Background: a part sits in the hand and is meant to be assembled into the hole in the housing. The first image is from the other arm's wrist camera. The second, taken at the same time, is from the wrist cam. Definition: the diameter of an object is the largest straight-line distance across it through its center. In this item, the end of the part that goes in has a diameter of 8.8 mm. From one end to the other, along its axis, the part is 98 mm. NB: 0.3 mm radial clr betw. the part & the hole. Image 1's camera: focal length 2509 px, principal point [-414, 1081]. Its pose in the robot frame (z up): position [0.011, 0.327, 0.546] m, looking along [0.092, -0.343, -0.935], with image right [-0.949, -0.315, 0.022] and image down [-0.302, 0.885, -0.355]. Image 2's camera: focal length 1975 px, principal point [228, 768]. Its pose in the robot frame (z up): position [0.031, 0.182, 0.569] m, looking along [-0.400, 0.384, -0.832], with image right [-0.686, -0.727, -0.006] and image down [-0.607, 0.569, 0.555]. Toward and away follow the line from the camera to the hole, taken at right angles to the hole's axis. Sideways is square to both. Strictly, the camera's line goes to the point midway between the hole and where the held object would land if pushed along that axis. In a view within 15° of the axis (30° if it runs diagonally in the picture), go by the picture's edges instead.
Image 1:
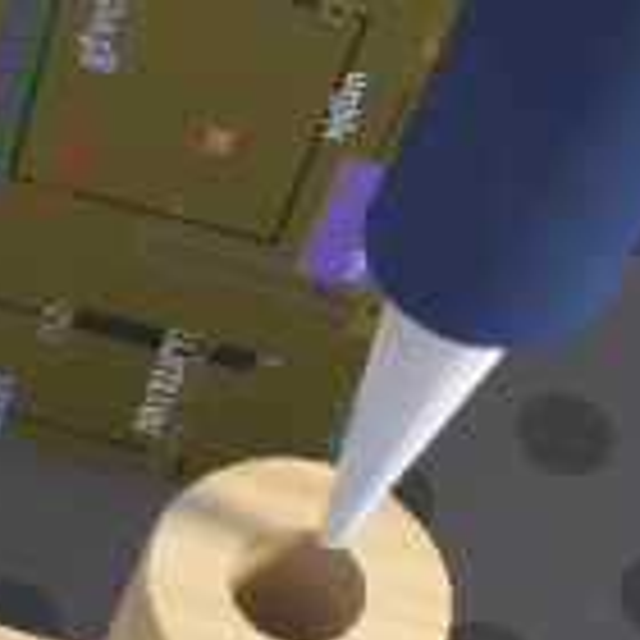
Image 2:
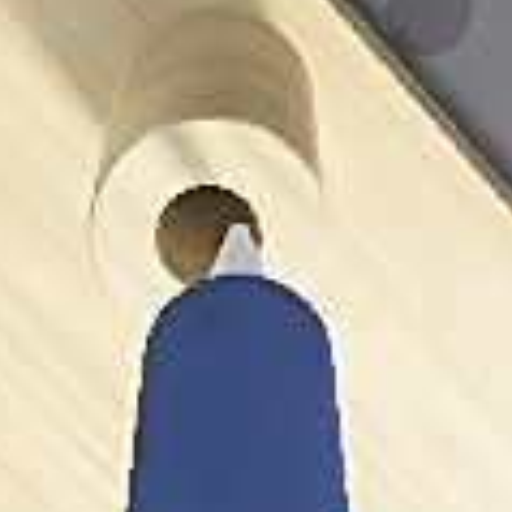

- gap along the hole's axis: 2 mm
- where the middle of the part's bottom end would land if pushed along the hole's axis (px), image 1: [320, 557]
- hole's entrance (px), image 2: [208, 238]
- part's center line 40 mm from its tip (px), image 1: [557, 114]
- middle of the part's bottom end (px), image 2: [238, 233]
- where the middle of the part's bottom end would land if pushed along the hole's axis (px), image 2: [238, 225]
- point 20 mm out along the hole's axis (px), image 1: [392, 407]
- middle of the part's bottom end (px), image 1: [330, 538]

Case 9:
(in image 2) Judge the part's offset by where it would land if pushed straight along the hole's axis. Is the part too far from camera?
No

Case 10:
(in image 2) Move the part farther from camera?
Yes

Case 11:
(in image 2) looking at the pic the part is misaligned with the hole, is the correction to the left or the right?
to the left

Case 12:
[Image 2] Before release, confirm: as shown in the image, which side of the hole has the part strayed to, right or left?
Right
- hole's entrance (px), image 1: [297, 585]
